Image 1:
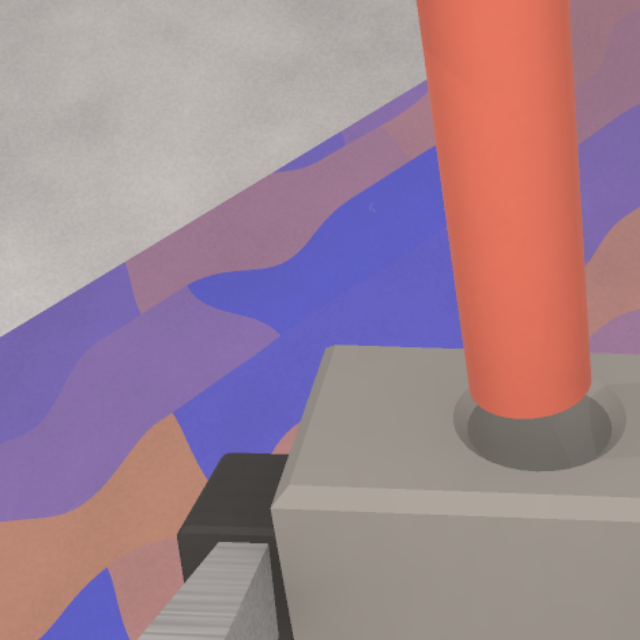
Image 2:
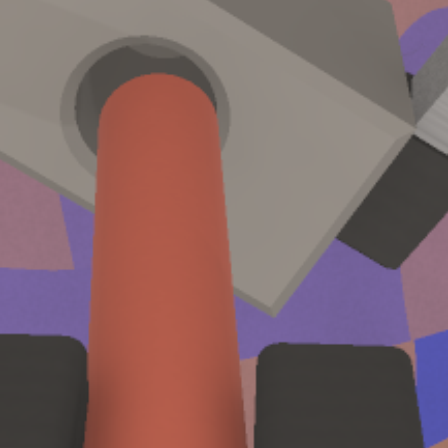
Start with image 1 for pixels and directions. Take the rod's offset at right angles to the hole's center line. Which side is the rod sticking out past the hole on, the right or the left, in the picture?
left

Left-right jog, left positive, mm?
-0.9 mm

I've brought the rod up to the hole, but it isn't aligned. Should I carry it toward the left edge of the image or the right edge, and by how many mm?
The right edge, 0.9 mm

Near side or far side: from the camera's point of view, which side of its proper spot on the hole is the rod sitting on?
Near side

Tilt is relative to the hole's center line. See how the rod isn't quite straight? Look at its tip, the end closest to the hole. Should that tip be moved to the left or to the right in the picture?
Left

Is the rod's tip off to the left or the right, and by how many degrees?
The right, 4.9°
